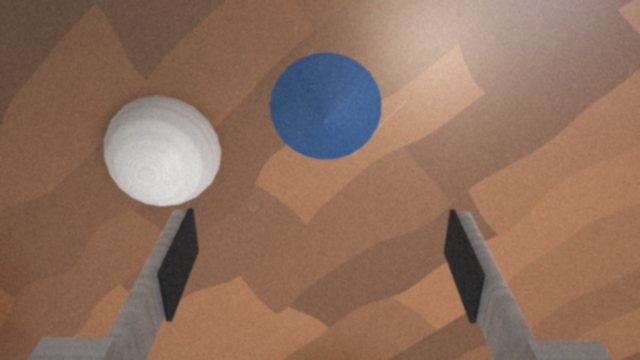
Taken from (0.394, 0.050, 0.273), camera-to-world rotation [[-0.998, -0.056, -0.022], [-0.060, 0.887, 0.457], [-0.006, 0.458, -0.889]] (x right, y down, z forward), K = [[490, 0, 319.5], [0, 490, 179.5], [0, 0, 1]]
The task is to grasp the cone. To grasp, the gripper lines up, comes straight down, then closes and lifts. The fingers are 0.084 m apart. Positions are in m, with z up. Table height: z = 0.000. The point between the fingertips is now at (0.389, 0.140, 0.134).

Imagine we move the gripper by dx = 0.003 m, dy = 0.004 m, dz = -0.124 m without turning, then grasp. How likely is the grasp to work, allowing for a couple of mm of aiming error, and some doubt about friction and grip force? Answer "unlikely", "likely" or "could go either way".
unlikely
